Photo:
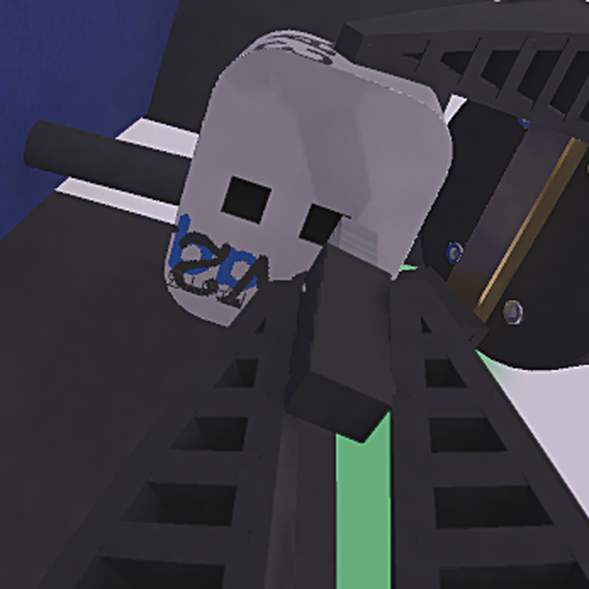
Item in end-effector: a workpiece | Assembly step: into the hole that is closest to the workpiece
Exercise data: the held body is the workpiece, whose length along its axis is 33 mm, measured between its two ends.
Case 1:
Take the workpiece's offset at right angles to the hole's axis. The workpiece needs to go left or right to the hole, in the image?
Left
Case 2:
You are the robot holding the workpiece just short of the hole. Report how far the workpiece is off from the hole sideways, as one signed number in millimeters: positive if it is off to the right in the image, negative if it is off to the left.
+3.7 mm
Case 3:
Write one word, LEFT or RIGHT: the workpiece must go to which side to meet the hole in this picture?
LEFT
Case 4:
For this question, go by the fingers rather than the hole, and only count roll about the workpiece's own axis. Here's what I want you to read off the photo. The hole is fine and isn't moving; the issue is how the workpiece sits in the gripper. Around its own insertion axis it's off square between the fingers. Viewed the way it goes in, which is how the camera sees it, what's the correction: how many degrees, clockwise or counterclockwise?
29.5 degrees counterclockwise
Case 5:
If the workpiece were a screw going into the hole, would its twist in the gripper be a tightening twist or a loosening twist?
It would be a tightening twist of 29.5 degrees.
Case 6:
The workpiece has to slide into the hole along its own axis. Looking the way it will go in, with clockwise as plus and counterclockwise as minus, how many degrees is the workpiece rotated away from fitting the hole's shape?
+7.4°
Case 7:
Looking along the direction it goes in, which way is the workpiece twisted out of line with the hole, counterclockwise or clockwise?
It's twisted 7.4° clockwise out of line.
